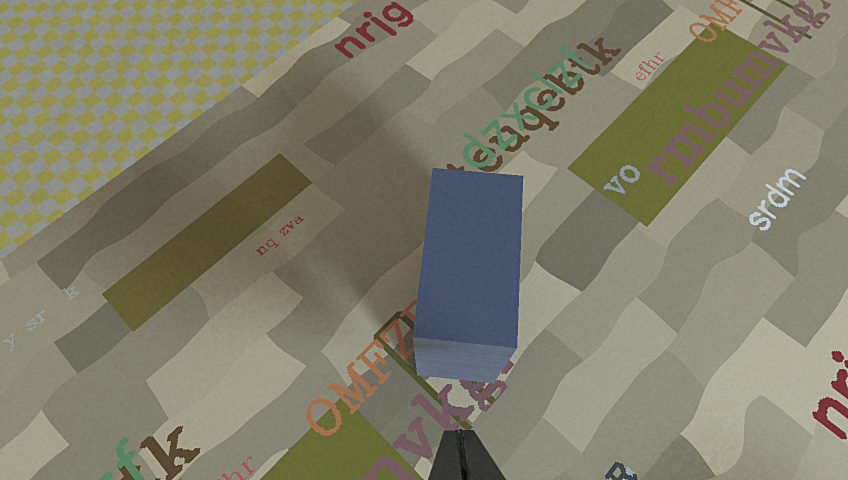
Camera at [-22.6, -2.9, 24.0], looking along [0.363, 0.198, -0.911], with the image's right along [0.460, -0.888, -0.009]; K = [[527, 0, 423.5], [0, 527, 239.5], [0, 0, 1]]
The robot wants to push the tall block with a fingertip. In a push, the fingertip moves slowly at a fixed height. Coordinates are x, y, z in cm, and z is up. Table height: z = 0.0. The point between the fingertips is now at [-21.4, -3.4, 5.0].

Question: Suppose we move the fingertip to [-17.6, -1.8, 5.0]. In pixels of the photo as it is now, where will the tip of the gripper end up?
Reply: [464, 330]

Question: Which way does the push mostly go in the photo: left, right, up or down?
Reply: up

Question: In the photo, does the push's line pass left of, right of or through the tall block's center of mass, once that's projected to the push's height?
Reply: Through it

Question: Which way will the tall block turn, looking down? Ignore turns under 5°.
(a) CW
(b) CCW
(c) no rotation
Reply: c

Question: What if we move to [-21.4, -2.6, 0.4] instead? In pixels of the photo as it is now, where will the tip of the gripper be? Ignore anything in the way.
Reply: [435, 448]

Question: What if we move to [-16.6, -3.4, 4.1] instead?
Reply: [512, 334]

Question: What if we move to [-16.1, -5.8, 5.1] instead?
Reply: [582, 344]

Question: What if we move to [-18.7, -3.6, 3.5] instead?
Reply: [492, 389]

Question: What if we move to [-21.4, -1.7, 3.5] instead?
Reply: [414, 431]
